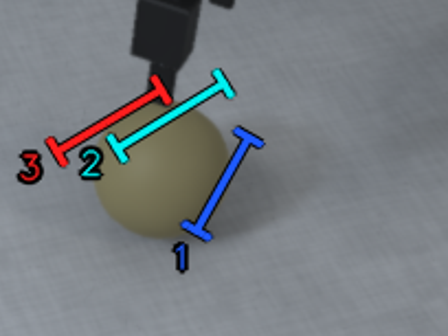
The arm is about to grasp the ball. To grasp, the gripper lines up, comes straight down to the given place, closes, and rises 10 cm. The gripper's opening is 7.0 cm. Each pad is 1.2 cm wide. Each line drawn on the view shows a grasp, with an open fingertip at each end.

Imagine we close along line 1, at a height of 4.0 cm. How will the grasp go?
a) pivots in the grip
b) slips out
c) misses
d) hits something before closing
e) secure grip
b
